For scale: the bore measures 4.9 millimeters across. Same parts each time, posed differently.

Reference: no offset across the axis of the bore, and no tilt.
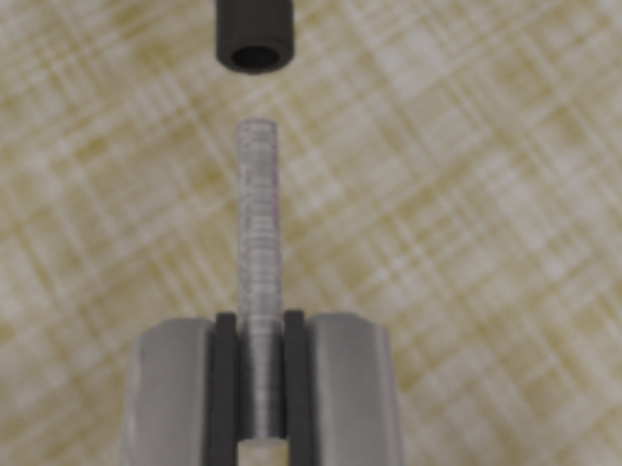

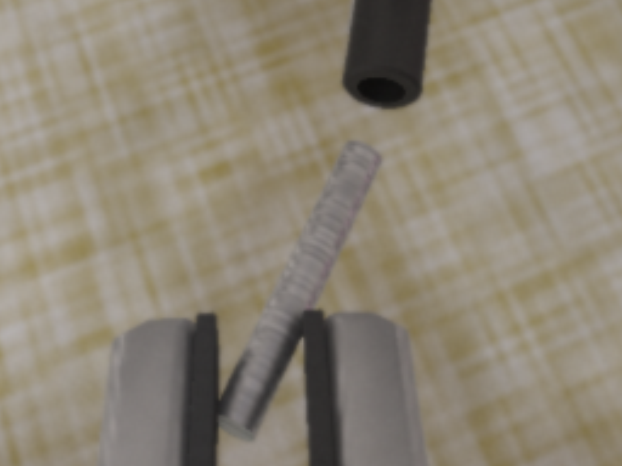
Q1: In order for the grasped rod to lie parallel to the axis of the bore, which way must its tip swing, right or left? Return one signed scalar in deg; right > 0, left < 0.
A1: -15
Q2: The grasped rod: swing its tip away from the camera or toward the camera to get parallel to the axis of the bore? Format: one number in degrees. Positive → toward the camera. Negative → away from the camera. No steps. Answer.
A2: +4
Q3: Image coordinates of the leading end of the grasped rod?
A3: (363, 153)
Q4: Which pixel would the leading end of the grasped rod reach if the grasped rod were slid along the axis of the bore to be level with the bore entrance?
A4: (371, 91)

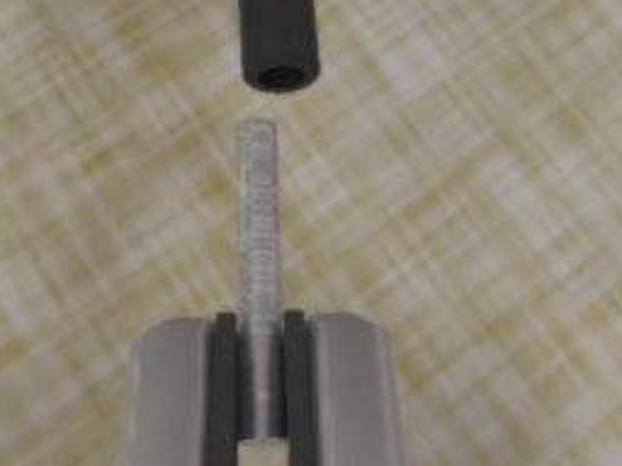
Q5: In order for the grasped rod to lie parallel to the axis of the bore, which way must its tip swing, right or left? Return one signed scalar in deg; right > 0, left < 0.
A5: -2
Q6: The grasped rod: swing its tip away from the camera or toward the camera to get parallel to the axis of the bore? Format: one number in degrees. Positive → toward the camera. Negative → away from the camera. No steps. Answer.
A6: 0
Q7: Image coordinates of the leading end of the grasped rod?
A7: (256, 126)
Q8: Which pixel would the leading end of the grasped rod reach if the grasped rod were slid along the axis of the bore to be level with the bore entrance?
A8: (253, 67)

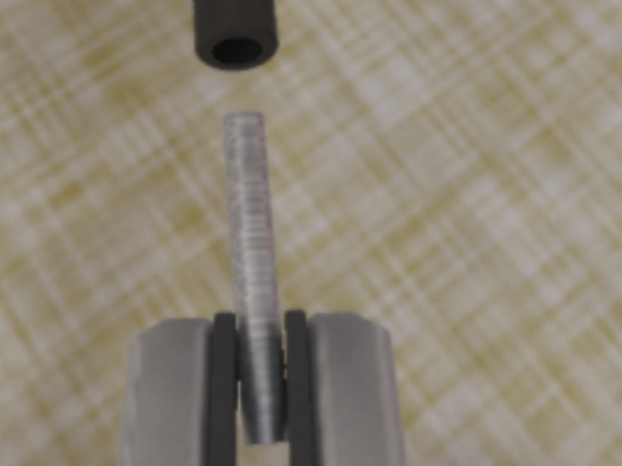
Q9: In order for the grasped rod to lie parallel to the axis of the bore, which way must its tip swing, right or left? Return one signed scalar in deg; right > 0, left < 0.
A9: 0
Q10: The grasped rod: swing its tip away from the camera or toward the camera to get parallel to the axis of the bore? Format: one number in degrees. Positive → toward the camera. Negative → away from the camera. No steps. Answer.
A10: -11
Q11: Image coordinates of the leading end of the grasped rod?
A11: (242, 117)
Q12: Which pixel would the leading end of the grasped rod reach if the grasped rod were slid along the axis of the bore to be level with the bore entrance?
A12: (239, 66)
